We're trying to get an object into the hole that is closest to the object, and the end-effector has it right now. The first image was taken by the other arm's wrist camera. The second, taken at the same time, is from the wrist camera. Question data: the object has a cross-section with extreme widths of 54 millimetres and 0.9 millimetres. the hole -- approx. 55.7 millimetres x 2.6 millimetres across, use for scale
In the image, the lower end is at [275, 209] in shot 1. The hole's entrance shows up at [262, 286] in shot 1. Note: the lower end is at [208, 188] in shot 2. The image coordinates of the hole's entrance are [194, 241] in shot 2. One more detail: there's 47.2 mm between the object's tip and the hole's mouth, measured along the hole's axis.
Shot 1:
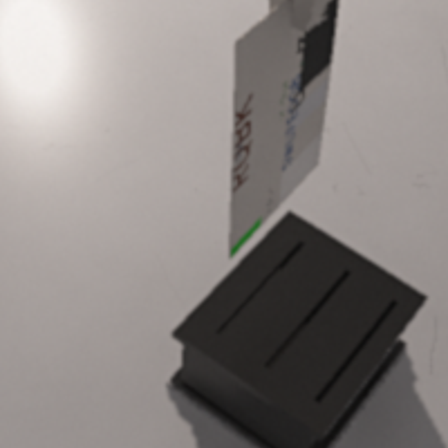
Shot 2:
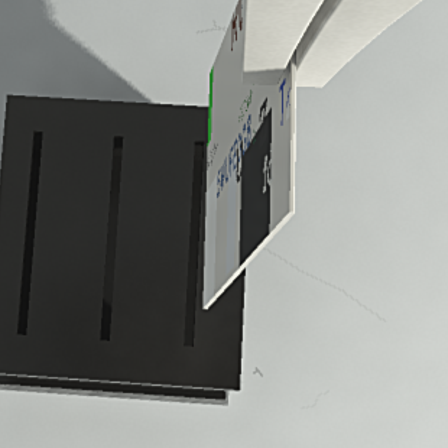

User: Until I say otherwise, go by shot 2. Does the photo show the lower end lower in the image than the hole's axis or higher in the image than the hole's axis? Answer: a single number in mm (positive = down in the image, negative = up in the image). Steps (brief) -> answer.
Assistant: Lower end at [208, 188], hole at [194, 241]
Gap along the axis ≈ 47.2 mm
Pushed straight in, it lands at [191, 235]
Its miss has a component of 6.0 px up in the image
Scale that way ≈ 3.69 px/mm
Offset = 6.0 / 3.69 = 1.6 mm
=> -1.6

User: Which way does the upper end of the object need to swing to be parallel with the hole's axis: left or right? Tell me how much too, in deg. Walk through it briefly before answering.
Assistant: Lower end at [208, 188]
50 mm back along its center line: [249, 114]
If it were straight, that would be at [234, 114]
The difference has a component of 14.4 px right
At about 5.68 px/mm, that's 14.4 / 5.68 = 2.5 mm
Its upper end leans asin(2.5 / 50) = 3° that way, so its lower end points left
=> 3 deg left

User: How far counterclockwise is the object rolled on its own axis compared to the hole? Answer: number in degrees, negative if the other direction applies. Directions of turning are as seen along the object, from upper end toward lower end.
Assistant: 1

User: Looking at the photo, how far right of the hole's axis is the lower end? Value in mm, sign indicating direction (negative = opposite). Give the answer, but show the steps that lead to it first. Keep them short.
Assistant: Lower end at [208, 188], hole at [194, 241]
Gap along the axis ≈ 47.2 mm
Pushed straight in, it lands at [191, 235]
Its miss has a component of 2.4 px left
Scale that way ≈ 3.79 px/mm
Offset = 2.4 / 3.79 = 0.6 mm
=> -0.6

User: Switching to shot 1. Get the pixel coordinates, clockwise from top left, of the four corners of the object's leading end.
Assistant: [314, 165], [316, 166], [232, 257], [230, 256]

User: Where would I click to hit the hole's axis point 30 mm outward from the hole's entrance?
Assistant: [271, 237]

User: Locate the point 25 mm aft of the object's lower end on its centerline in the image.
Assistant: [280, 155]

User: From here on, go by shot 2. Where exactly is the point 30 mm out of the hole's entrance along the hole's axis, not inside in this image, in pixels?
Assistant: [204, 214]

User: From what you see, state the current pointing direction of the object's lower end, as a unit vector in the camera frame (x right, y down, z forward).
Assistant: [-0.02, 0.19, 0.98]

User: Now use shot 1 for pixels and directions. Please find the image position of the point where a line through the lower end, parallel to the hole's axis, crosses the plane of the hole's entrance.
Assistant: [261, 289]

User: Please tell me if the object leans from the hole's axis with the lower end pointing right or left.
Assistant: right

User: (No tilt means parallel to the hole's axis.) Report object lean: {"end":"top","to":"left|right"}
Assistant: {"end":"top","to":"left"}
